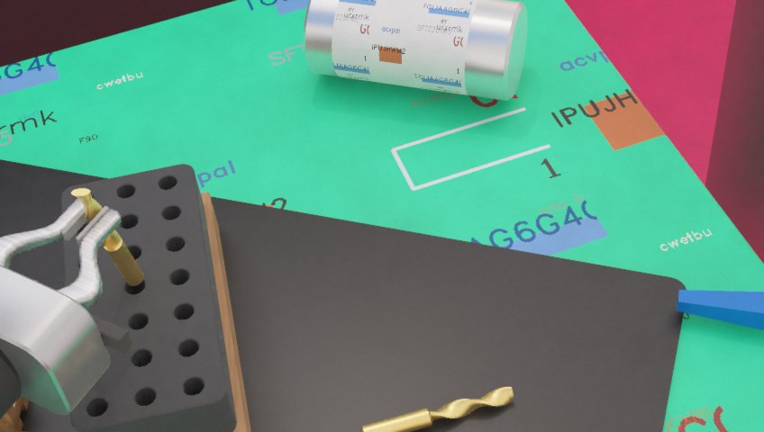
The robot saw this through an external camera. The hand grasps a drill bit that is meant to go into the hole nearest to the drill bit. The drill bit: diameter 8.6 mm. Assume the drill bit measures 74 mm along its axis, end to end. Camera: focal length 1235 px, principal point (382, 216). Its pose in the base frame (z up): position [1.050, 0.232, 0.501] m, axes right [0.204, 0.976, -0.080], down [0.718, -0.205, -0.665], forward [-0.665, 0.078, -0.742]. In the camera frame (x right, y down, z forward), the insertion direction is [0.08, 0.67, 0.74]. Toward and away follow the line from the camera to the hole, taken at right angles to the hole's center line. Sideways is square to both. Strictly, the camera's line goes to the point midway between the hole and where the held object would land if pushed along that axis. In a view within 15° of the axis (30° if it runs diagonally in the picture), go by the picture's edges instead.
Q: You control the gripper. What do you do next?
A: Tilt the drill bit's top 7° right and 6° farther from the camera, pivoting on its lower end. Shift the drill bit 1.5 mm left and 3.3 mm closer to the camera. Then guide it straight in.
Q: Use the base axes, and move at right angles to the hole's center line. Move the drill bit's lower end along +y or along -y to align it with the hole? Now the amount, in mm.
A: -y, 0.9 mm
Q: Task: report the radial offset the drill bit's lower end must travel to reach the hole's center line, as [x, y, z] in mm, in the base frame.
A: [3.5, -0.9, 0.0]
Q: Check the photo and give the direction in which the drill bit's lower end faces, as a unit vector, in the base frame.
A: [-0.13, 0.10, -0.99]
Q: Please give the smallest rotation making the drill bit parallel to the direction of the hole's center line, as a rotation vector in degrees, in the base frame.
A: [-6, -7, 0]
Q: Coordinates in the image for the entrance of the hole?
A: (134, 286)
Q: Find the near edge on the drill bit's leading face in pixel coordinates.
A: (137, 284)
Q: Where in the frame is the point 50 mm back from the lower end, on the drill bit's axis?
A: (99, 222)
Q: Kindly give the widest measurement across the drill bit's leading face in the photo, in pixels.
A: 15 px
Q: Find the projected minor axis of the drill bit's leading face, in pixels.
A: 12 px
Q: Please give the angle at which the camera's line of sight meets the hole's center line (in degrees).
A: 42°
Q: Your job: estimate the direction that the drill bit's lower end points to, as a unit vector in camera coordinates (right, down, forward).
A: [0.15, 0.54, 0.83]
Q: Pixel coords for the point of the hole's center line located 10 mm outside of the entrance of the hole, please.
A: (129, 272)
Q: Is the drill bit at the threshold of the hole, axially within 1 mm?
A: yes
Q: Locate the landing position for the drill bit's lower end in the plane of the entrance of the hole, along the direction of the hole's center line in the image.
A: (136, 280)
